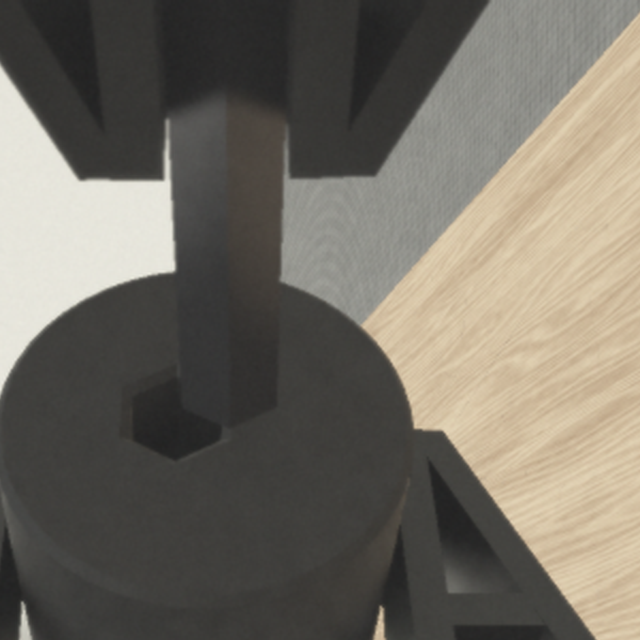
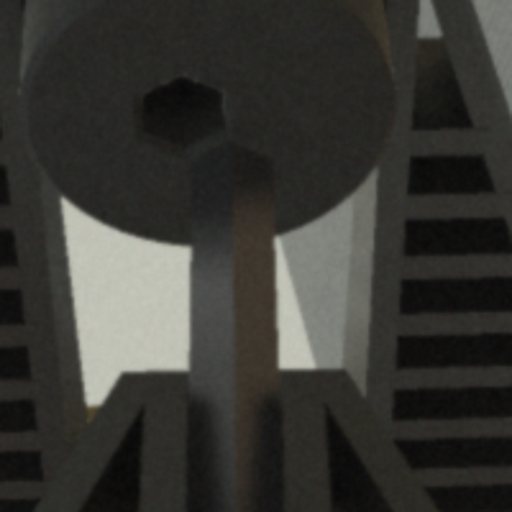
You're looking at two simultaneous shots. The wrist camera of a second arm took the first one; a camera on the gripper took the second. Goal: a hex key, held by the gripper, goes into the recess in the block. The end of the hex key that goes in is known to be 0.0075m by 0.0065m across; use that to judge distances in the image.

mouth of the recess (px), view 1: (176, 412)
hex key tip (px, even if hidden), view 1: (229, 391)
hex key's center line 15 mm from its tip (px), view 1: (227, 228)
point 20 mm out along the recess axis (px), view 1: (172, 213)
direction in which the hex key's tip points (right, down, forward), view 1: [0.02, 0.59, 0.81]
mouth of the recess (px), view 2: (183, 117)
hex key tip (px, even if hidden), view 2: (232, 174)
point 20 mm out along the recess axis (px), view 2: (187, 301)
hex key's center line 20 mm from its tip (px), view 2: (234, 357)
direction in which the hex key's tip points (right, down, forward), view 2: [-0.02, -0.77, 0.64]
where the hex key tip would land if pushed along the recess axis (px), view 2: (230, 133)
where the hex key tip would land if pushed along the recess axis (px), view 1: (228, 432)
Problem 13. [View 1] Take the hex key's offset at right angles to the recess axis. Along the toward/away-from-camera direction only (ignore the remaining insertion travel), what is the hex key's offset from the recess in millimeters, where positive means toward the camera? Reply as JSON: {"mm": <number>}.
{"mm": 1.8}
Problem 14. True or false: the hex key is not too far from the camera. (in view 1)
True
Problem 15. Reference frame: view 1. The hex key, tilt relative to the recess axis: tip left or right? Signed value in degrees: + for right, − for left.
1
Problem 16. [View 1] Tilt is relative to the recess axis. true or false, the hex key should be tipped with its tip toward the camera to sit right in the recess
false
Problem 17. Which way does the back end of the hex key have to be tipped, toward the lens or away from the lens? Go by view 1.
Toward the lens
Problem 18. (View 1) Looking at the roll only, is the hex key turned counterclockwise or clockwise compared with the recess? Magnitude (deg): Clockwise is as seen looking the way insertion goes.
0 deg
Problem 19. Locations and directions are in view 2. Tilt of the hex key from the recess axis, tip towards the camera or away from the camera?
away
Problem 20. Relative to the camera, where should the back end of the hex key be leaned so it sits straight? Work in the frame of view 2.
Away from the camera
